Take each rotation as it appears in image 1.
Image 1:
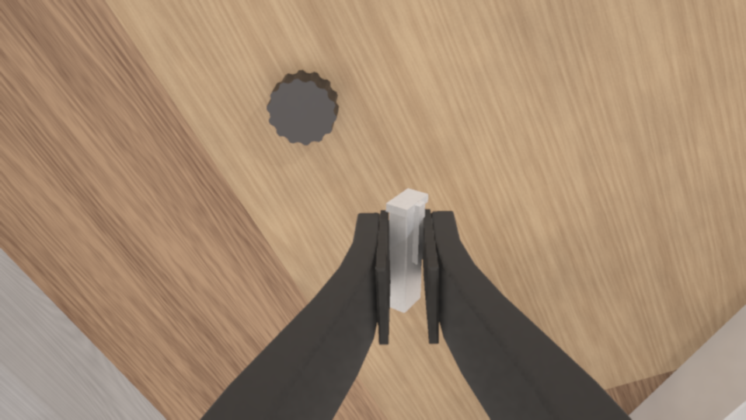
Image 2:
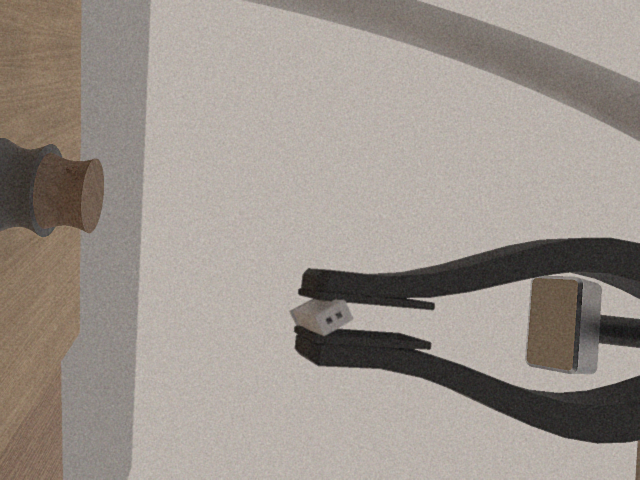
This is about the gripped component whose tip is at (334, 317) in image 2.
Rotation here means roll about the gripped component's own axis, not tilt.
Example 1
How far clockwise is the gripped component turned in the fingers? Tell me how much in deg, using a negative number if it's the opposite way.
32
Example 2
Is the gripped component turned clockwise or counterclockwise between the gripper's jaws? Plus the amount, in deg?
clockwise, 32°
